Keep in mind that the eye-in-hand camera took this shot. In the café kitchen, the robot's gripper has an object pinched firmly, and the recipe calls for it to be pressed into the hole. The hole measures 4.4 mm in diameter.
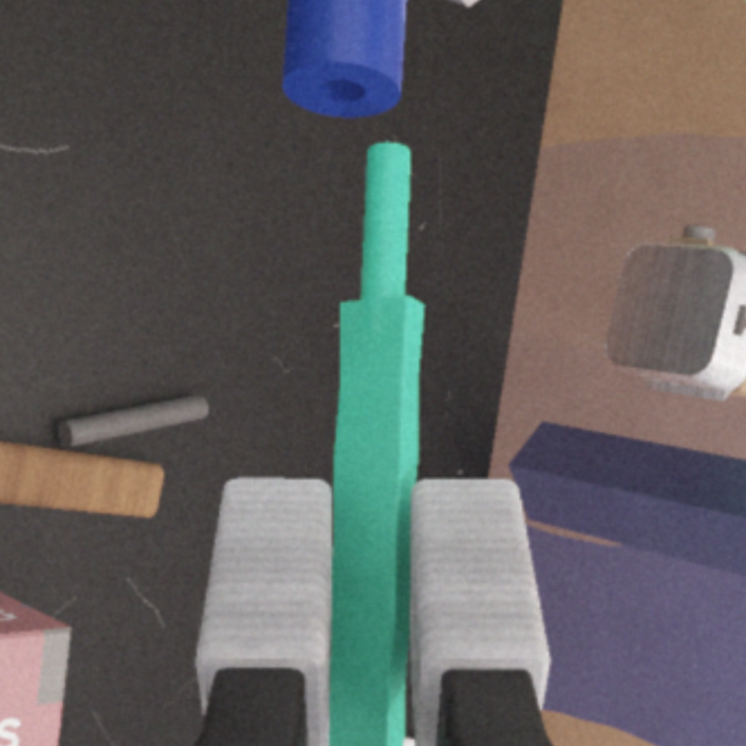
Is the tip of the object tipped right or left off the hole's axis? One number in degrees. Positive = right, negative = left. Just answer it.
-1

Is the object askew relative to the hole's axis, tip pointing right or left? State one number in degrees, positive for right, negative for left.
-1

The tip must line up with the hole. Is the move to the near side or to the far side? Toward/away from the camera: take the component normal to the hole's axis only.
Far side

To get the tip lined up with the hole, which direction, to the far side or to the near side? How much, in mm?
1.9 mm to the far side
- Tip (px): [388, 151]
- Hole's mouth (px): [341, 91]
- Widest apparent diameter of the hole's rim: 48 px
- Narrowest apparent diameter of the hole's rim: 22 px
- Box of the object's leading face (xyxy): [367, 142, 410, 159]
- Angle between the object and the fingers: 48°
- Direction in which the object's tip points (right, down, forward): [0.04, -1.00, 0.03]
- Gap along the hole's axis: 6.1 mm
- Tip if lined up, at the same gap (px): [337, 156]
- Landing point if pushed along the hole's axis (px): [392, 85]
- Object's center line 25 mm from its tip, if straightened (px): [373, 426]
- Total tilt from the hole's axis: 1°
